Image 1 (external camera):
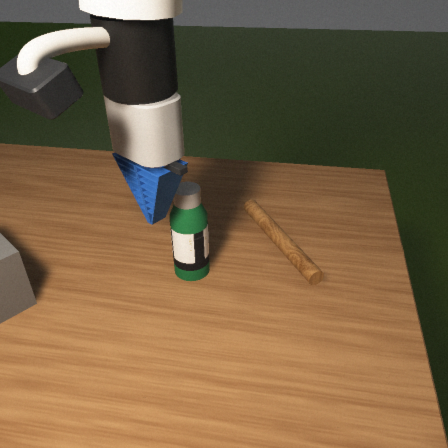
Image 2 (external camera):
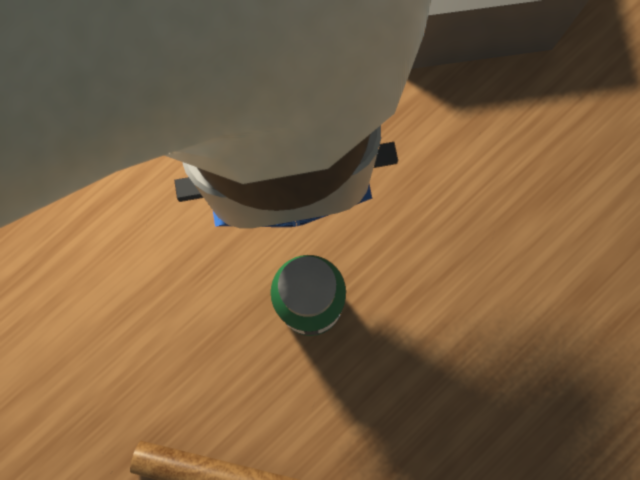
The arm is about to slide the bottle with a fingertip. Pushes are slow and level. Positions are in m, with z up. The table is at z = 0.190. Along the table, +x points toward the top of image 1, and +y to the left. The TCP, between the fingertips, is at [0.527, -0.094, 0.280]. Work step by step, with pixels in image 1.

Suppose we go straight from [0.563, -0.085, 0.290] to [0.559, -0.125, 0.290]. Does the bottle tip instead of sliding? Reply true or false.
Center of mass: [189, 235]
Path: [151, 192] to [190, 194]
The push is 0.100 m up, and the edge of the base is 0.020 m past the center of mass.
Tipping takes table friction over about 0.2, and most tables have more.
Answer: true
